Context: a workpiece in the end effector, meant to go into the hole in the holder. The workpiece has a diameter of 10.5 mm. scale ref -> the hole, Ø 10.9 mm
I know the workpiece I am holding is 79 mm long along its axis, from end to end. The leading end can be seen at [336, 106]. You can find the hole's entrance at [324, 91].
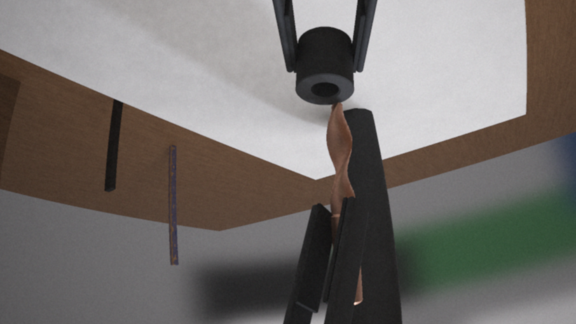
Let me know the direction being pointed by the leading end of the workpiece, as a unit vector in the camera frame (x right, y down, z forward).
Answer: [-0.06, -0.98, 0.18]
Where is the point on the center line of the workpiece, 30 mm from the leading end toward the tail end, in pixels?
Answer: [341, 179]
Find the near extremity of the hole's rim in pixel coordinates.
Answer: [324, 83]
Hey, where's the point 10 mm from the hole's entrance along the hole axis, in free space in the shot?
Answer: [324, 113]
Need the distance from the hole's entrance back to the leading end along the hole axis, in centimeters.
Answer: 0.12 cm
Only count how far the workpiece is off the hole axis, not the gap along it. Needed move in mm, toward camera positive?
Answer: 10.1 mm
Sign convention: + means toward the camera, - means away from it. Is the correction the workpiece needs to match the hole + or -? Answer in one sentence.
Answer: The correction is +.
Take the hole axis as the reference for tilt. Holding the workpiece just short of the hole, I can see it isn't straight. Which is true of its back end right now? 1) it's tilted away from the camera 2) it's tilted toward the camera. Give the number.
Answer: 1
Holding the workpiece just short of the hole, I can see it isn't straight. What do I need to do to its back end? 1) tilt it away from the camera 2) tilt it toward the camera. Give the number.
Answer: 2
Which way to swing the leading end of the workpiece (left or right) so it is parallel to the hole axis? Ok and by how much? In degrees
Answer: right, 3 degrees
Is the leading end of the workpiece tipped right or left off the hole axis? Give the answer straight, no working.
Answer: left
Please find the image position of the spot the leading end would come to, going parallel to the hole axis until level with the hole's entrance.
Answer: [336, 103]
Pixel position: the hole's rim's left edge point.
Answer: [310, 91]
